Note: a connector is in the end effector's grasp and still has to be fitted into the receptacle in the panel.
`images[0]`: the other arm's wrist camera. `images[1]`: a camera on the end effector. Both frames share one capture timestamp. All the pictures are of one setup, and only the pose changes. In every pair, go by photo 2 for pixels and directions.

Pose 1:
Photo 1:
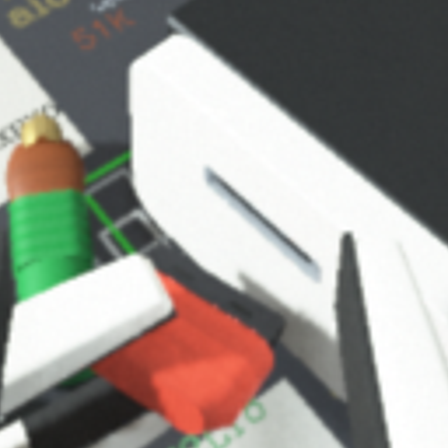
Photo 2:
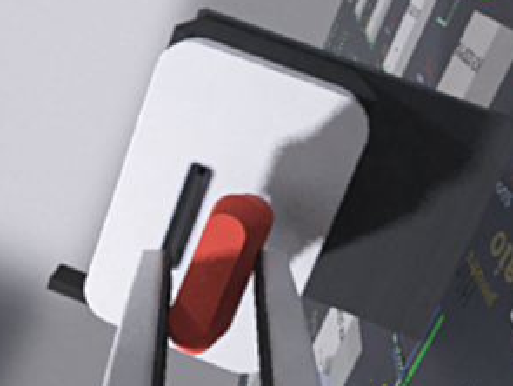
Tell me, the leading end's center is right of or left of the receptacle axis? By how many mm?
right, 18.6 mm
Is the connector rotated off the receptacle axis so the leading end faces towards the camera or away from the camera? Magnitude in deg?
away, 15°
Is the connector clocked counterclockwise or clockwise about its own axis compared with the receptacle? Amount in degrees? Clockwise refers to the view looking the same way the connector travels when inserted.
0°
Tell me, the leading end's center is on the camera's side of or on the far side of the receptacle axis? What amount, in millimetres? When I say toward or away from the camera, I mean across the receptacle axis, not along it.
far side, 2.8 mm
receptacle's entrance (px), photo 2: [184, 217]
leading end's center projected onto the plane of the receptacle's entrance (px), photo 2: [242, 245]

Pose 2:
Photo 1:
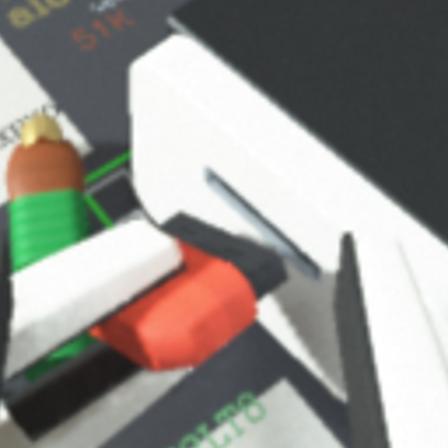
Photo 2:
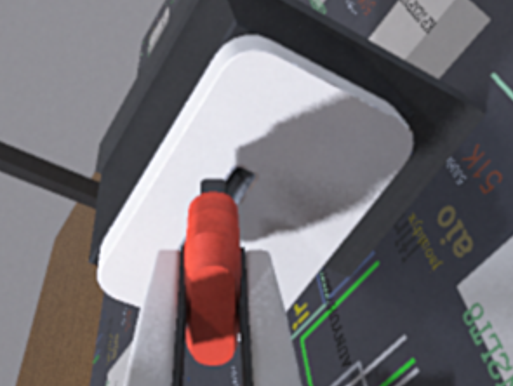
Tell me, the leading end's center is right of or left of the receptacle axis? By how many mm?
left, 1.8 mm
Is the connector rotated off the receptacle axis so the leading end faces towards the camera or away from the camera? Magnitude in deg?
away, 2°
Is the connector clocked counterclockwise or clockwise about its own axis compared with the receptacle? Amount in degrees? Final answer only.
counterclockwise, 30°
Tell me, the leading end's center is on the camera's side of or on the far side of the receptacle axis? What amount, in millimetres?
camera's side, 1.8 mm
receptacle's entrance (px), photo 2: [216, 213]
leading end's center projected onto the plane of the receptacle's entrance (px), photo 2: [210, 209]

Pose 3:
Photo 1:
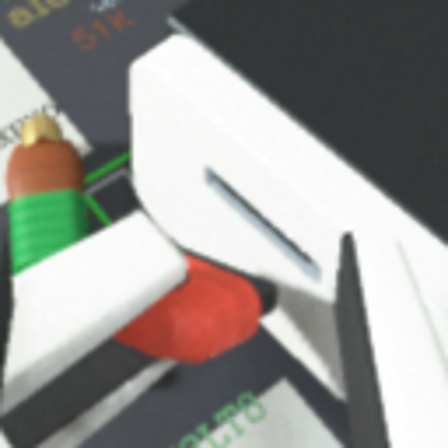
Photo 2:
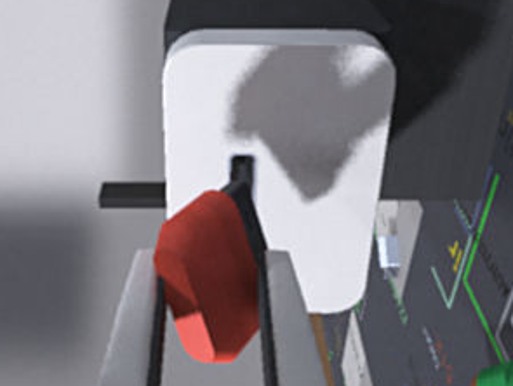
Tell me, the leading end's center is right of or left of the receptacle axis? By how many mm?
right, 3.1 mm
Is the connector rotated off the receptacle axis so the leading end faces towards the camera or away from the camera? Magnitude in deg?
away, 5°
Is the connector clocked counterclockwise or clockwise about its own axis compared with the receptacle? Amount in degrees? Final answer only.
counterclockwise, 22°
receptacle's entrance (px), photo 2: [241, 204]
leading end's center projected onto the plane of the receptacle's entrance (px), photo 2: [252, 204]

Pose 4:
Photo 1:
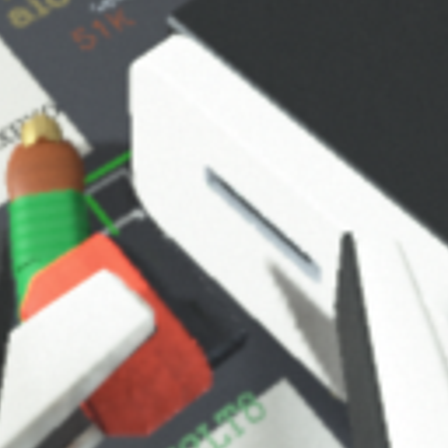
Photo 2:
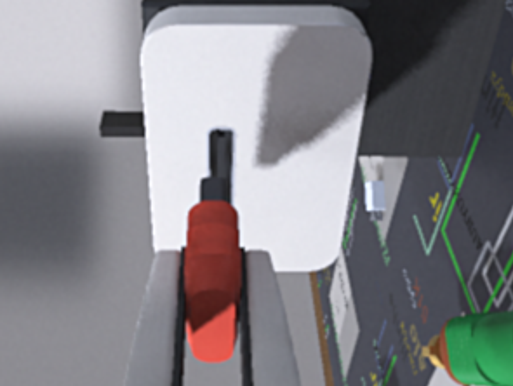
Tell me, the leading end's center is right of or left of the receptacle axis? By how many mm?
left, 2.3 mm
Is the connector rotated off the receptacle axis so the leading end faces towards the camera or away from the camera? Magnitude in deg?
towards, 5°
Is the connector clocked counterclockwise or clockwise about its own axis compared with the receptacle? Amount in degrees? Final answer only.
0°
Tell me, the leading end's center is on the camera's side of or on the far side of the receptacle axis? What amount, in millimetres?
camera's side, 1.0 mm
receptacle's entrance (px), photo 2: [221, 175]
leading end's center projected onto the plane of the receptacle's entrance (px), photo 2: [213, 172]

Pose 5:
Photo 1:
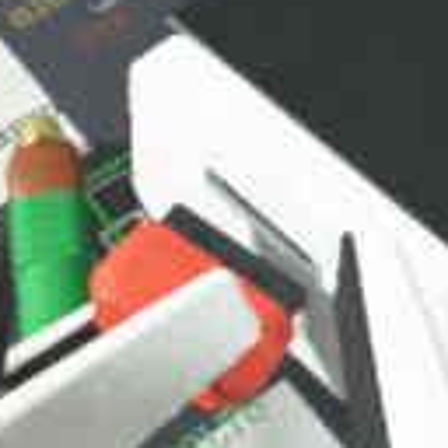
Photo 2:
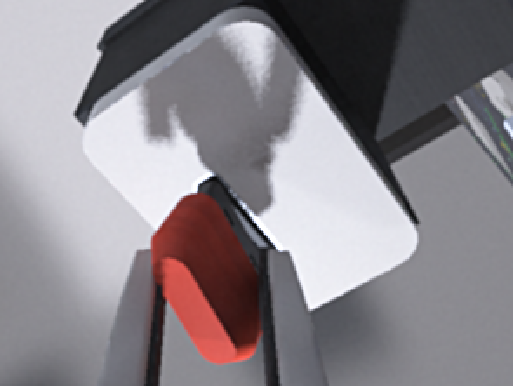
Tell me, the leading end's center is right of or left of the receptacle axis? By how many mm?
left, 1.0 mm
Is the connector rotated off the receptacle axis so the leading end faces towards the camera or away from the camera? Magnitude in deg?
away, 4°
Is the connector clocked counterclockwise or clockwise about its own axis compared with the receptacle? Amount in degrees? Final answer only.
clockwise, 5°
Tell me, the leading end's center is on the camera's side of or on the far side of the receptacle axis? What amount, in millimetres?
camera's side, 1.8 mm
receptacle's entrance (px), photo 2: [239, 219]
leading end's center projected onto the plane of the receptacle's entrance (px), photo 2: [235, 214]

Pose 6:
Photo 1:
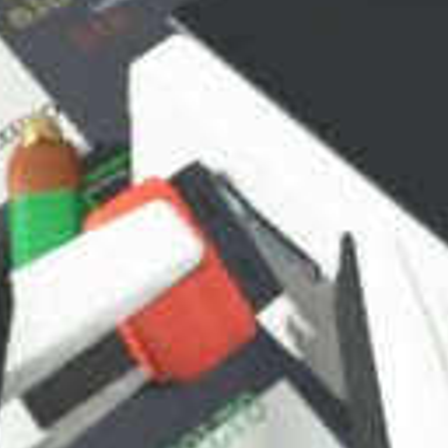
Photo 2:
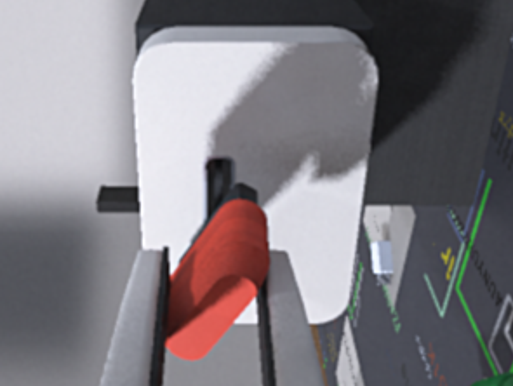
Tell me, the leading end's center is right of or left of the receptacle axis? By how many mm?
left, 0.6 mm
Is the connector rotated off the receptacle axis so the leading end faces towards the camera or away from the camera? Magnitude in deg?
towards, 2°
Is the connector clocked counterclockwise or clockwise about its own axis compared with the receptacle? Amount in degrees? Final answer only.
clockwise, 30°
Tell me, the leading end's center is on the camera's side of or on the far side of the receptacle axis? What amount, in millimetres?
far side, 2.4 mm
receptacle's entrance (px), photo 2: [218, 211]
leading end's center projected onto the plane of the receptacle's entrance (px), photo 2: [216, 218]
